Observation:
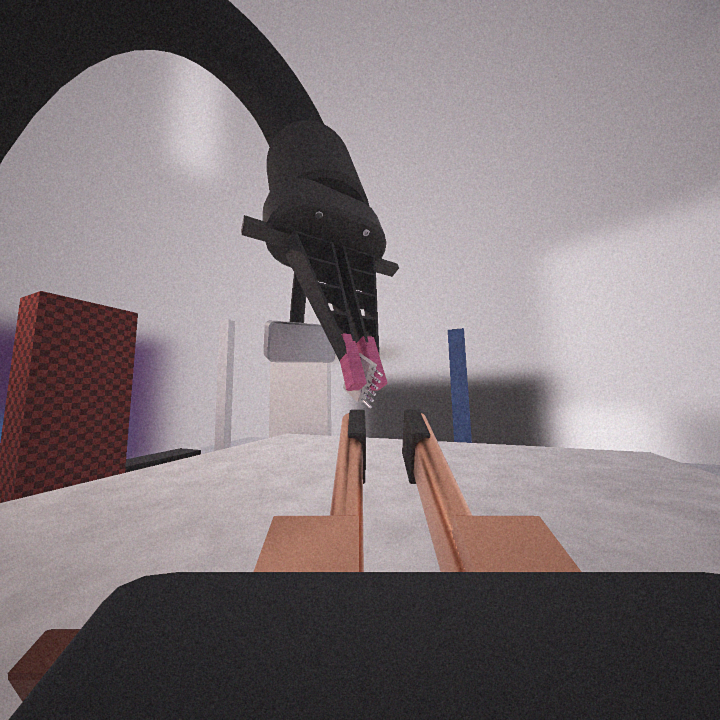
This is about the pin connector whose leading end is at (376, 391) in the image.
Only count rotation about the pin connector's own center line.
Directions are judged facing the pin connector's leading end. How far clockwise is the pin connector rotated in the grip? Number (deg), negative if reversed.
5
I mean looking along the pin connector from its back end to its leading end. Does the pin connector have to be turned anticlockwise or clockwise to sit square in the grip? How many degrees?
clockwise, 5°
